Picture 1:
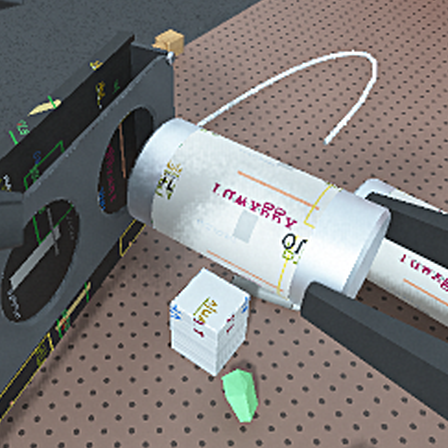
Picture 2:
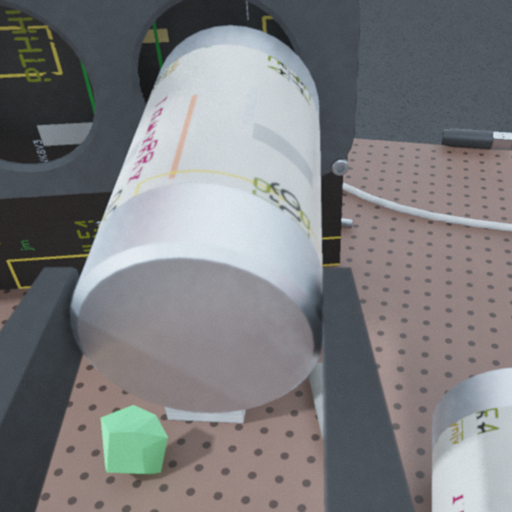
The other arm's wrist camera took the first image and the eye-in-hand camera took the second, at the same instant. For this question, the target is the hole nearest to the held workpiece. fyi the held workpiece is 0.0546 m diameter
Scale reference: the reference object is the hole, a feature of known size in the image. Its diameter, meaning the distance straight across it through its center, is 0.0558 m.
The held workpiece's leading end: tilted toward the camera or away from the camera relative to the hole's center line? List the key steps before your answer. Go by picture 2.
Leading end at (238, 106)
50 mm back along its center line: (224, 192)
If it were straight, that would be at (243, 185)
The difference has a component of 7.4 px away from the camera
At about 3.1 px/mm, that's 7.4 / 3.1 = 2.4 mm
Its rear end leans asin(2.4 / 50) = 3° that way, so its leading end points toward the camera
Final answer: Toward
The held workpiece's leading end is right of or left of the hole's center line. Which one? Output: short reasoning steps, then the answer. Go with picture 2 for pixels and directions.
Leading end at (238, 106), hole at (220, 82)
Gap along the axis ≈ 11.6 mm
Pushed straight in, it lands at (237, 92)
Its miss has a component of 17.0 px right
Scale that way ≈ 2.88 px/mm
Offset = 17.0 / 2.88 = 5.9 mm
Final answer: Right
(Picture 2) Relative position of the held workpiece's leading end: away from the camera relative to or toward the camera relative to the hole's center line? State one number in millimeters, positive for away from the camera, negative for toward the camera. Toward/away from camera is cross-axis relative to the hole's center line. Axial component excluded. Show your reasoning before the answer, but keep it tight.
Picture 2: leading end at (238, 106), hole at (220, 82)
Picture 1: leading end at (156, 167), hole at (130, 162)
Let g be the gap along the axis, d the offset away from picture 2's camera, and s the offset to the right in picture 2
s ≈ 5.9 mm
In picture 2 it looks 7.4 mm out along the axis: 0.38 g + 0.92 d - 0.03 s = 7.4
In picture 1 it looks 13.3 mm out along the axis: 0.91 g + 0.28 d + 0.3 s = 13.3
Solving: g = 11.6 mm, d = 3.4 mm
Final answer: 3.4
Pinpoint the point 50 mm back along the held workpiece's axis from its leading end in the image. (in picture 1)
(244, 210)
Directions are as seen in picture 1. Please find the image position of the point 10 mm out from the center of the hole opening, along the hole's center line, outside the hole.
(147, 168)
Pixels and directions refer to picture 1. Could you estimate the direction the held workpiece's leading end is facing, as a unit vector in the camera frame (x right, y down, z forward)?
[-0.81, -0.40, 0.43]
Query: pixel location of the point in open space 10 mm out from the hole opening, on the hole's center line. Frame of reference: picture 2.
(220, 95)
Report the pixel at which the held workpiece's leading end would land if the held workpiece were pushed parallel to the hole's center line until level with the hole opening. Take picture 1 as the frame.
(136, 161)
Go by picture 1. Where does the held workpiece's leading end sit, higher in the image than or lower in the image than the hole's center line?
Higher
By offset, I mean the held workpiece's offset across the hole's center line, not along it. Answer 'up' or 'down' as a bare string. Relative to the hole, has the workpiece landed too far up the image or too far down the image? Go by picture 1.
up
